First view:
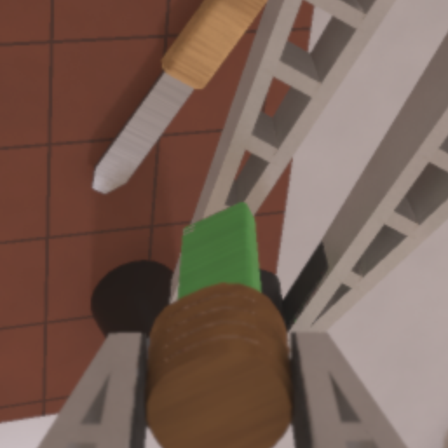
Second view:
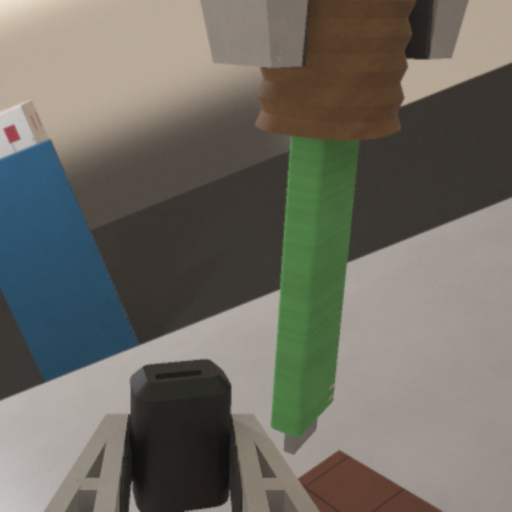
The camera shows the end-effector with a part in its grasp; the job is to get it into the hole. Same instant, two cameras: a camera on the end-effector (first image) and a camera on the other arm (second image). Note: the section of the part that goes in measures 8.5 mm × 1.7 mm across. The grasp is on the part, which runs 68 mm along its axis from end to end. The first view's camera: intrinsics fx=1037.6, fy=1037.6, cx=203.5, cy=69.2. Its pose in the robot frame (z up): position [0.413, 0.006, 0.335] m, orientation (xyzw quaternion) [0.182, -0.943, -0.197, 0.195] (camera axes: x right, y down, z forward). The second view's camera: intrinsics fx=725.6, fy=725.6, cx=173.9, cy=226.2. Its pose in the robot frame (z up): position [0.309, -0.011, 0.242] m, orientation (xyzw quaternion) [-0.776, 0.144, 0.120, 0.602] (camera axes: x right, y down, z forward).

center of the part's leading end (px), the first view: [218, 215]
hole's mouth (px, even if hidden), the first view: [246, 344]
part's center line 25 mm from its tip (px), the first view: [218, 270]
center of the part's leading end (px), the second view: [300, 440]
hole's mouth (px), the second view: [178, 374]
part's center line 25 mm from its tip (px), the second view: [313, 294]
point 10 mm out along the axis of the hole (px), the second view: [179, 325]
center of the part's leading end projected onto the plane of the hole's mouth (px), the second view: [300, 441]
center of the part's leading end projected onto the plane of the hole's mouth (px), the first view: [218, 215]
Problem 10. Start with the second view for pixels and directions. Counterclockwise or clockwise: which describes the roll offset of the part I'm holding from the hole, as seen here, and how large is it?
Counterclockwise, 44°.
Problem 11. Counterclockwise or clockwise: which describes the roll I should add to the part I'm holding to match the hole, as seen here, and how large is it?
Clockwise, 44°.
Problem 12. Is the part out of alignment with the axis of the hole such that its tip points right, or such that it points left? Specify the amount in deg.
1° left
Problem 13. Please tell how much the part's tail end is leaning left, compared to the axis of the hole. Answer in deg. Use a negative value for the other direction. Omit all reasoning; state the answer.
-1
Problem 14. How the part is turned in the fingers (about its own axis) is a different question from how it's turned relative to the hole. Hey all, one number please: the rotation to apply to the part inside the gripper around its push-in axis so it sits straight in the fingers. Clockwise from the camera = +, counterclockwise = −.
25°
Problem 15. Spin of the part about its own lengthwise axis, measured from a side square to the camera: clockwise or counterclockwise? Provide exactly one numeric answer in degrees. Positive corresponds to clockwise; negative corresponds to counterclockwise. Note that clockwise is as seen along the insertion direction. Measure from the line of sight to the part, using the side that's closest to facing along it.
22
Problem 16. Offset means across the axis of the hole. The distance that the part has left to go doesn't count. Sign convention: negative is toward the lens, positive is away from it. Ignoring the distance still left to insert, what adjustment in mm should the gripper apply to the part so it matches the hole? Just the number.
20.1
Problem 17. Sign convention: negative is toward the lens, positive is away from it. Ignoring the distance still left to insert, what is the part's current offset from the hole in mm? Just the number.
-20.1
